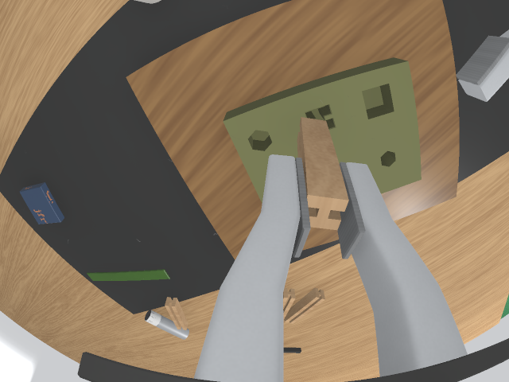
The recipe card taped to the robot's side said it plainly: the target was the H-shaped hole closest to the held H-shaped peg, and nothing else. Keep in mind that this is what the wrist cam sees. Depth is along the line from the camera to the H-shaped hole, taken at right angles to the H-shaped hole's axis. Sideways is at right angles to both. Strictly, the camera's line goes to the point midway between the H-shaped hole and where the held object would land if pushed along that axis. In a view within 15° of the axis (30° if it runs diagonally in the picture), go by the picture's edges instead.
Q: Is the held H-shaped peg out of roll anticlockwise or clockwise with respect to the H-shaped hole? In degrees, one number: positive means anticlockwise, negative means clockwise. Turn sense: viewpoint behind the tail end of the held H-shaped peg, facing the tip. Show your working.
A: Across its tip, its midline runs from x=299, y=128 to x=323, y=132
Matched to the H-shaped hole, that would run from x=299, y=133 to x=323, y=127
So it's rolled about 27° clockwise
=> -27
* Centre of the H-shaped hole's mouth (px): x=320, y=119
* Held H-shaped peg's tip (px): x=311, y=130
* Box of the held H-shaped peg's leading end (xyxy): [297, 117, 325, 142]
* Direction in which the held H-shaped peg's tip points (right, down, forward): [0.12, -0.60, 0.79]
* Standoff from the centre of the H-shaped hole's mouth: 10.7 mm
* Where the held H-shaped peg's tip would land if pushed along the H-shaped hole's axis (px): x=307, y=123
